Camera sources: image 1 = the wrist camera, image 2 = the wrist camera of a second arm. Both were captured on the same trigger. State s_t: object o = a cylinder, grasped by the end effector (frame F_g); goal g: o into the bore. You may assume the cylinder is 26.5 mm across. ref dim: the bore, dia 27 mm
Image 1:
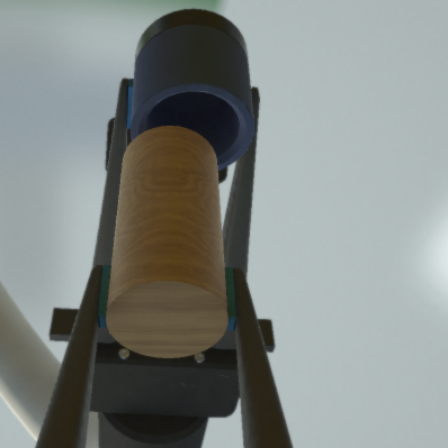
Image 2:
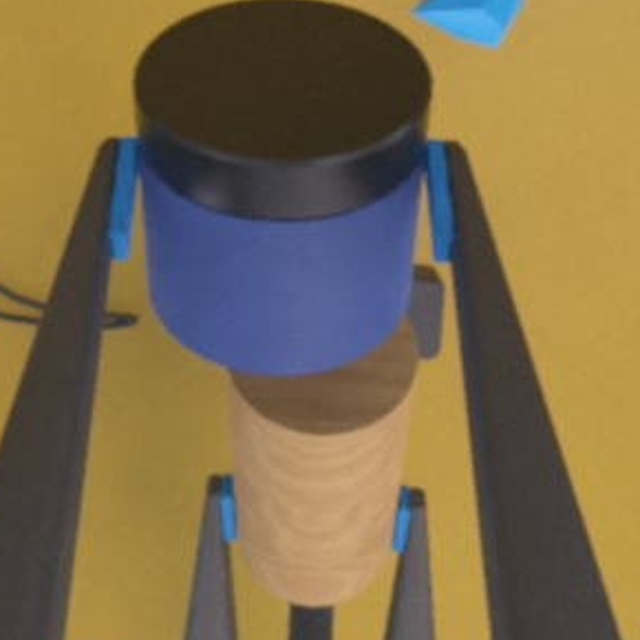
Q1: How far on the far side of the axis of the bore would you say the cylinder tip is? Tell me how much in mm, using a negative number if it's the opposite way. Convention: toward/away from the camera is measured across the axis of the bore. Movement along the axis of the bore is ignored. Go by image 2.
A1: -3.2
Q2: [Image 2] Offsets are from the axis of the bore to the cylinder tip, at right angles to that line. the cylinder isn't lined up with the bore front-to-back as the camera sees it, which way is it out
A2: forward, toward the camera
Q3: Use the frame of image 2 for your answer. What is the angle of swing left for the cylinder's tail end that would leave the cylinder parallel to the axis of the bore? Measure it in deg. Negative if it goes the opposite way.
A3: 1
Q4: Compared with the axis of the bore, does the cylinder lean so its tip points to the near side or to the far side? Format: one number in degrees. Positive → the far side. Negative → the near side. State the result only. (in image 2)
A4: -10
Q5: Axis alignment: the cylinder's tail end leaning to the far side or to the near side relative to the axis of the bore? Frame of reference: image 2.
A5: far side
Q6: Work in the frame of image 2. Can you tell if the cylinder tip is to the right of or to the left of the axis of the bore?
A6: right
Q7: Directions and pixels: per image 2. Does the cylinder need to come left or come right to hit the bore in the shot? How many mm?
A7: Left, 6.1 mm
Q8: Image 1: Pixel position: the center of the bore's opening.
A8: [192, 133]
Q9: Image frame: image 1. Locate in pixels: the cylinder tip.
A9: [169, 166]
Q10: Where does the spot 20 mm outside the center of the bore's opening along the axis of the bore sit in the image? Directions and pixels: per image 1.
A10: [192, 186]
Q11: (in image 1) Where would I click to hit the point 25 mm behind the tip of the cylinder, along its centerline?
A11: [168, 226]
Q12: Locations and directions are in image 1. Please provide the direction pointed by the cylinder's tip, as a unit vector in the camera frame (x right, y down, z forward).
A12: [0.03, -0.73, 0.68]
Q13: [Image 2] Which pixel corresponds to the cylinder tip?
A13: [321, 349]
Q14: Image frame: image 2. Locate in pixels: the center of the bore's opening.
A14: [279, 278]
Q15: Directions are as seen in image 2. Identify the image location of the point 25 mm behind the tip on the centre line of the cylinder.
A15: [318, 440]
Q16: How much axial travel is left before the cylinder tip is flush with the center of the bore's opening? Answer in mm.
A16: 10.1 mm
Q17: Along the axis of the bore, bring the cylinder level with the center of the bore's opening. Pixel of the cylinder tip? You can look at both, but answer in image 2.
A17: [324, 296]
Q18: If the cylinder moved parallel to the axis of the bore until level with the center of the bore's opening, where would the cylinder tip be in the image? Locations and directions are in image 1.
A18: [170, 141]
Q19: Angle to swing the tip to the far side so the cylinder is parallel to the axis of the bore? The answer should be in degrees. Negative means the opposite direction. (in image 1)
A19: -10
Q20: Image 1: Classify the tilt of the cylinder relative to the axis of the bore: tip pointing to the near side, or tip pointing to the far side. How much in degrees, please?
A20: far side, 10 deg
